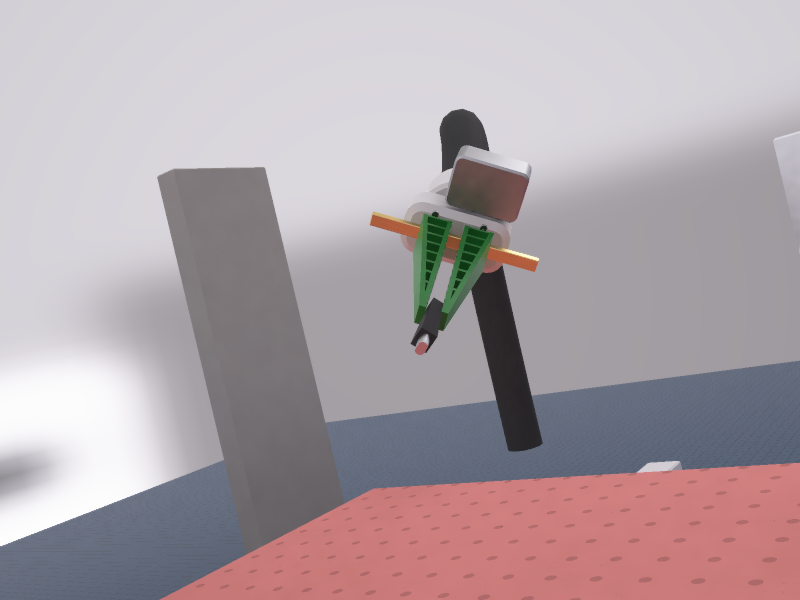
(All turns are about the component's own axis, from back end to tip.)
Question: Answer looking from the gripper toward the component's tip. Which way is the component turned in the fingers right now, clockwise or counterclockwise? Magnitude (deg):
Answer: 16 degrees counterclockwise
